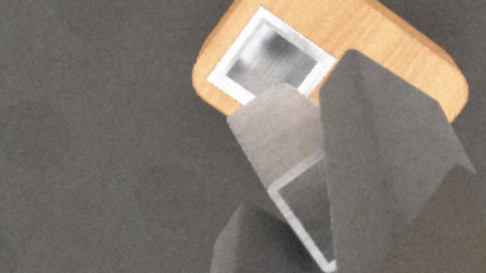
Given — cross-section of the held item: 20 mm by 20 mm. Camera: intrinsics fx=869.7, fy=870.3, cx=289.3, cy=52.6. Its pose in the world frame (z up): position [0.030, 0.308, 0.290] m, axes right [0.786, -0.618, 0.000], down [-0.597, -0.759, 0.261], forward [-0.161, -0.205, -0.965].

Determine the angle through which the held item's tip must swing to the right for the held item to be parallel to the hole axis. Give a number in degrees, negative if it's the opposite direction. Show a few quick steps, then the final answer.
Tip at [273, 126]
50 mm back along its center line: [303, 159]
If it were straight, that would be at [269, 201]
The difference has a component of 31.0 px to the right
At about 4.37 px/mm, that's 31.0 / 4.37 = 7.1 mm
Its tail end leans asin(7.1 / 50) = 8° that way, so its tip points to the left
So: 8
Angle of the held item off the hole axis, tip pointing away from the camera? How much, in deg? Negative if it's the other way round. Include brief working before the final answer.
Tip at [273, 126]
50 mm back along its center line: [303, 159]
If it were straight, that would be at [269, 201]
The difference has a component of 41.3 px nearer to the camera
At about 4.06 px/mm, that's 41.3 / 4.06 = 10.2 mm
Its tail end leans asin(10.2 / 50) = 12° that way, so its tip points further from the camera
So: 12
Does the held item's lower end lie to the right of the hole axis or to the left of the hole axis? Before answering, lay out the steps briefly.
Tip at [273, 126], hole at [271, 70]
Gap along the axis ≈ 23.7 mm
Pushed straight in, it lands at [274, 100]
Its miss has a component of 5.0 px to the right
Scale that way ≈ 3.23 px/mm
Offset = 5.0 / 3.23 = 1.5 mm
So: Right
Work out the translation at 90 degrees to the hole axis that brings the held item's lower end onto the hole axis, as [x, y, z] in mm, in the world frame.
[5.3, 8.2, 0.0]
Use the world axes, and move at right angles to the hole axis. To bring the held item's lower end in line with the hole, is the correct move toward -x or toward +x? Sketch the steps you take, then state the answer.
Move to the right ≈ -1.5 mm, along [0.74, -0.67, 0.00]
Move further from the camera ≈ -9.6 mm, along [-0.67, -0.74, 0.00]
x: -1.5 × 0.74 + -9.6 × -0.67 = 5.3 mm
So: +x
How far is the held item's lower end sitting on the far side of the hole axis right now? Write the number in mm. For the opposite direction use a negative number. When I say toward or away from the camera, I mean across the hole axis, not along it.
9.6
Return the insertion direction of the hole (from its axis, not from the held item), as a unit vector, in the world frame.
[0.00, 0.00, -1.00]
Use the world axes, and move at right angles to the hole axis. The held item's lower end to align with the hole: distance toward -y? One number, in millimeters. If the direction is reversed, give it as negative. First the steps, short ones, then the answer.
Move to the right ≈ -1.5 mm, along [0.74, -0.67, 0.00]
Move further from the camera ≈ -9.6 mm, along [-0.67, -0.74, 0.00]
y: -1.5 × -0.67 + -9.6 × -0.74 = 8.1 mm
So: -8.1
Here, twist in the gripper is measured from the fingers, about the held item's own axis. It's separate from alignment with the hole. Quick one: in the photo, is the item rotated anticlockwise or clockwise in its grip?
It's rotated clockwise in its grip.
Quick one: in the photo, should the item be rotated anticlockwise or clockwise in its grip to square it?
It should be rotated anticlockwise in its grip.
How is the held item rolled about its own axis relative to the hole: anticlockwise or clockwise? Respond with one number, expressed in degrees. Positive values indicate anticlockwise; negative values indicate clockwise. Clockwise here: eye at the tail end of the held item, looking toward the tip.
-20
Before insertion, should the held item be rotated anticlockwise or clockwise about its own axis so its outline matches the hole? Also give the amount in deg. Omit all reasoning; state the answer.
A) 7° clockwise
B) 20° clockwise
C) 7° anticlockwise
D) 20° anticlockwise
D
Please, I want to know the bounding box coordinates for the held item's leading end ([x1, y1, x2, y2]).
[224, 78, 321, 175]
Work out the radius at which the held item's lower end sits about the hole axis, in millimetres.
9.7
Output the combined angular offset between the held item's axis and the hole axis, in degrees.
14
